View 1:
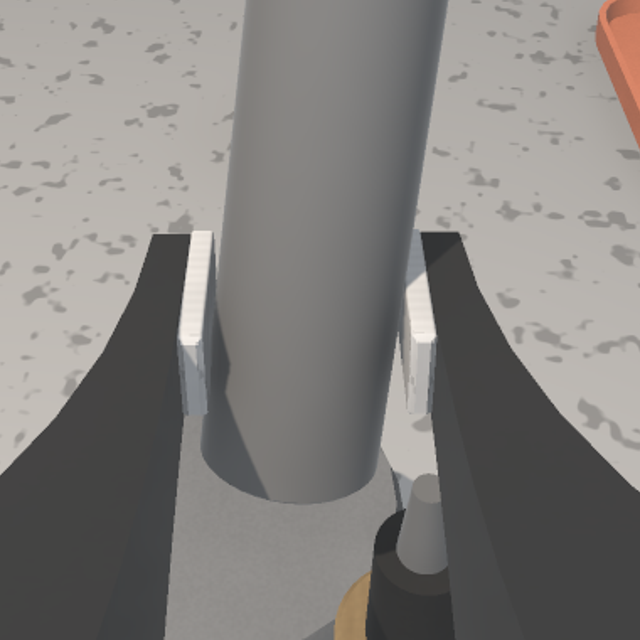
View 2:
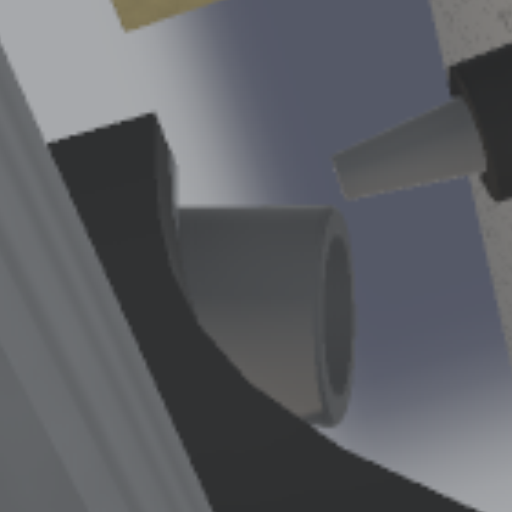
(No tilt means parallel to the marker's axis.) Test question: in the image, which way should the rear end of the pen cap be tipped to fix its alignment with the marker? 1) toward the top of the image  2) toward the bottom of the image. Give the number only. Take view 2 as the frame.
2
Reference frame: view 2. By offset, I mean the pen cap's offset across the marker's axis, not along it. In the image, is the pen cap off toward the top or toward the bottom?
Bottom
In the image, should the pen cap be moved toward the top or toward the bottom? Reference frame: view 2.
Top
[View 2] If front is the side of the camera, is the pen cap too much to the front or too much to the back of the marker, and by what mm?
Too much to the back, 8.6 mm.
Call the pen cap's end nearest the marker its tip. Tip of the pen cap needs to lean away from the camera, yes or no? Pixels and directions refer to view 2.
Yes
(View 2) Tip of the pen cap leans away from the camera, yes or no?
No
